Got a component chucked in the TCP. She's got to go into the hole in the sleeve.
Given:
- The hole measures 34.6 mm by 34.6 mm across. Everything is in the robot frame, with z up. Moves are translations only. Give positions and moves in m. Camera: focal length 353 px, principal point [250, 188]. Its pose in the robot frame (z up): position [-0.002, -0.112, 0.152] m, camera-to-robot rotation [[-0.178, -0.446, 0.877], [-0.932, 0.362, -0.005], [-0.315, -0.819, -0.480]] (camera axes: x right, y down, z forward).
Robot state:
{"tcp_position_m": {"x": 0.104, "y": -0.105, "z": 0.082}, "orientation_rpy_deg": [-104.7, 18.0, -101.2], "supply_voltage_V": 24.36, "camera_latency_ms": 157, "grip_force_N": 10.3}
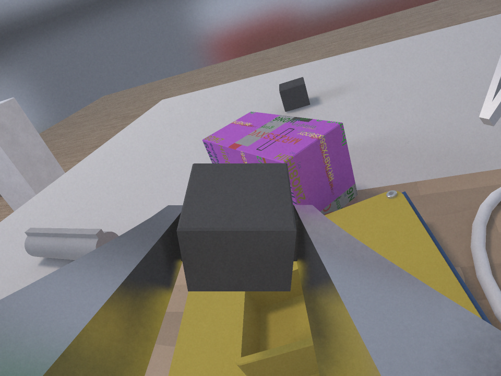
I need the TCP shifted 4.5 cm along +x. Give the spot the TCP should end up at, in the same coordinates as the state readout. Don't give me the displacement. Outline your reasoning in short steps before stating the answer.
Now at {"x": 0.104, "y": -0.105, "z": 0.082}
Move by {"x": 0.045, "y": 0.000, "z": 0.000}
x: 0.104 + 0.045 = 0.149
y: -0.105 + 0.000 = -0.105
z: 0.082 + 0.000 = 0.082
Final answer: {"x": 0.149, "y": -0.105, "z": 0.082}

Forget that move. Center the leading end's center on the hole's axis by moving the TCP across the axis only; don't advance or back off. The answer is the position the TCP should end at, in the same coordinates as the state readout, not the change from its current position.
{"x": 0.105, "y": -0.106, "z": 0.082}
